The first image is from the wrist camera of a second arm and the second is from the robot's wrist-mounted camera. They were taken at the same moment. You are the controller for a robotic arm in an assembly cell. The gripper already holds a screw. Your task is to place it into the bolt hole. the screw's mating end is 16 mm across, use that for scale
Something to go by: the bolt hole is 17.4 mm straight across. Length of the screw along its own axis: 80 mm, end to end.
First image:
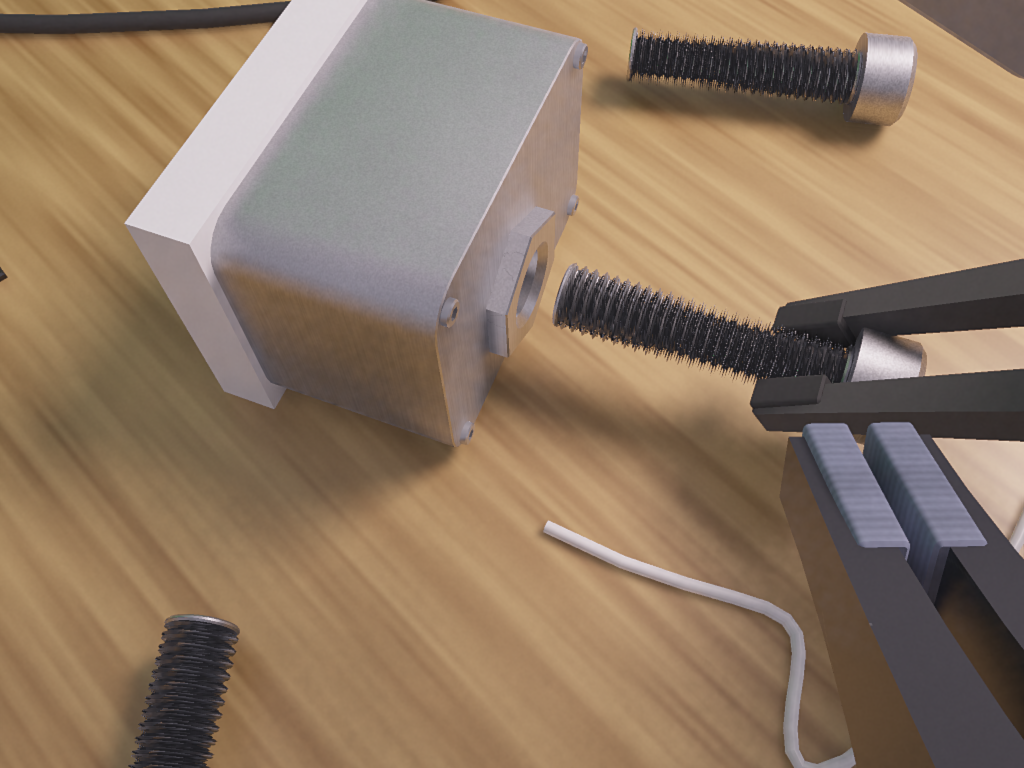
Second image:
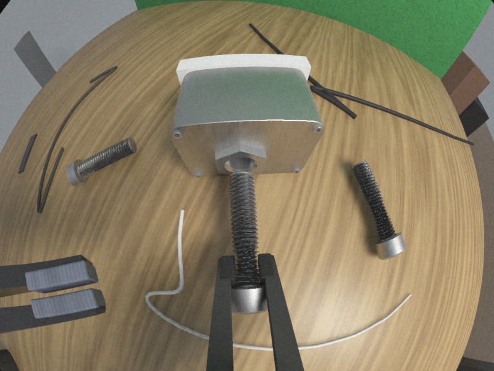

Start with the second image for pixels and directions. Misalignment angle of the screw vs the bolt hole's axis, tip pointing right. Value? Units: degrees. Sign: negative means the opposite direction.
0
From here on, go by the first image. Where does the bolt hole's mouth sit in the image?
(532, 285)
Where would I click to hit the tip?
(562, 294)
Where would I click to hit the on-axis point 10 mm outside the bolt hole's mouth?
(572, 297)
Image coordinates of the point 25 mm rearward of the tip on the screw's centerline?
(665, 325)
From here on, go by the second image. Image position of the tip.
(241, 176)
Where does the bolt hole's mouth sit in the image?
(241, 165)
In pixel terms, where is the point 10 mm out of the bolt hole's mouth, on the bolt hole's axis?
(241, 179)
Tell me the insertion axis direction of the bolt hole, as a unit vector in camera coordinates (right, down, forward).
[-0.06, -0.94, 0.34]
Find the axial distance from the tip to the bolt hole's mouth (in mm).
7.6
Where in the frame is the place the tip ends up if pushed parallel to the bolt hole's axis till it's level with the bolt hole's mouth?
(241, 165)
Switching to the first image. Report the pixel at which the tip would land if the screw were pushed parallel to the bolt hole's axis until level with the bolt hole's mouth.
(532, 285)
